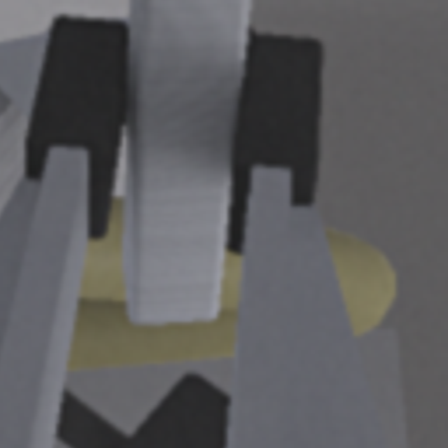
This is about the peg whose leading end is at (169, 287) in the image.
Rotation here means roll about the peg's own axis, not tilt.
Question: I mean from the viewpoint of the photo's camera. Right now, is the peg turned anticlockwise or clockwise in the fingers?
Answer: anticlockwise
